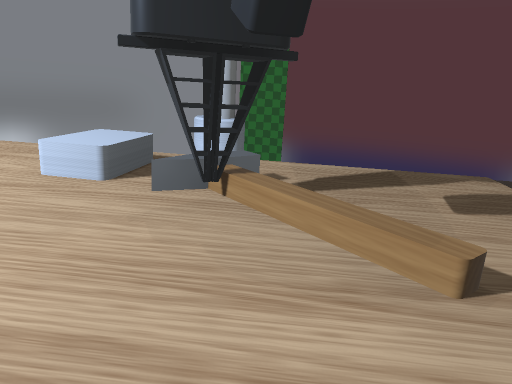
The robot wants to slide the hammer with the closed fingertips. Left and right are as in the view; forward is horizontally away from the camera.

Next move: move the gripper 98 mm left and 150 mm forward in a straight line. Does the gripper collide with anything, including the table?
Yes.
